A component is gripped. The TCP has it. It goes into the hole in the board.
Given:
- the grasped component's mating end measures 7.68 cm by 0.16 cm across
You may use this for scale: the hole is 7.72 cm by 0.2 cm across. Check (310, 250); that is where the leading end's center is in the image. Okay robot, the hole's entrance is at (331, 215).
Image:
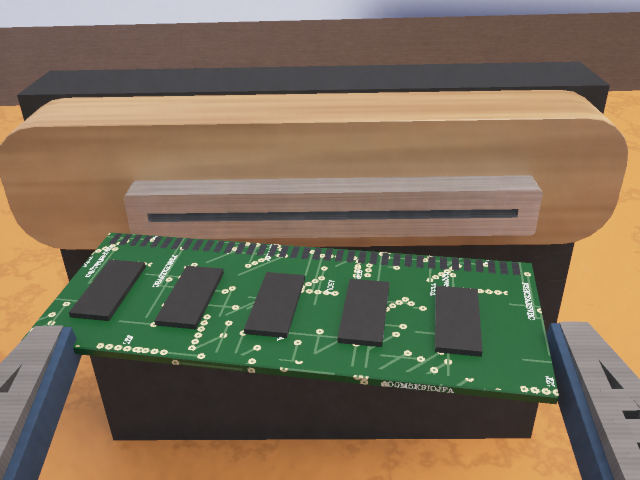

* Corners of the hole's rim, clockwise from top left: (153, 213), (512, 209), (511, 217), (154, 222)
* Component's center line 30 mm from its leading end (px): (273, 368)
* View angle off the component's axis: 36°
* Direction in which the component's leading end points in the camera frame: [0.16, -0.54, 0.82]
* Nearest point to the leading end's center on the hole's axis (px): (332, 264)
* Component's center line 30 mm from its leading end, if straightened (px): (305, 364)
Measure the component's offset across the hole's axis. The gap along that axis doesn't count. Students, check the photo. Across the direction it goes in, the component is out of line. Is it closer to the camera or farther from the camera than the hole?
Closer
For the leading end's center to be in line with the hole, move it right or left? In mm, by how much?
Right, 4.0 mm
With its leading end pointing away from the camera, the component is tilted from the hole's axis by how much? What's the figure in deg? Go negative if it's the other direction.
-2
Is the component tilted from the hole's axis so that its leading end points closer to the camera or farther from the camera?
Closer
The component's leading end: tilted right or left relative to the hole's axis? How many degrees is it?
Right, 9°
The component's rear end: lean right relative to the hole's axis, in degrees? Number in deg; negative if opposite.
-9
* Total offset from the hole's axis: 5.0 mm
